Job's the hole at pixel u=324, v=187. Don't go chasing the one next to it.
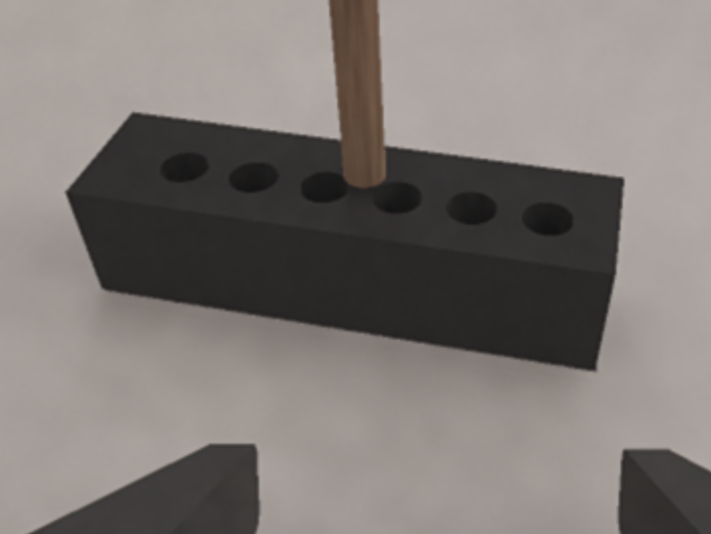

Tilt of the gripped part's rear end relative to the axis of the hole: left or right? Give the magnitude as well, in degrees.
0°
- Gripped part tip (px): (365, 177)
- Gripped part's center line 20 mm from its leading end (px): (358, 81)
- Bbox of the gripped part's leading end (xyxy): [348, 167, 381, 188]
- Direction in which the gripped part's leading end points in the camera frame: [-0.01, 0.72, 0.70]
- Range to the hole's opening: 15.8 cm
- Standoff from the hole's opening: 1.3 mm
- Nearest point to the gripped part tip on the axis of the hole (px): (324, 181)
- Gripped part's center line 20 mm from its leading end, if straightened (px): (358, 81)
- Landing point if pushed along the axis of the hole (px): (365, 183)
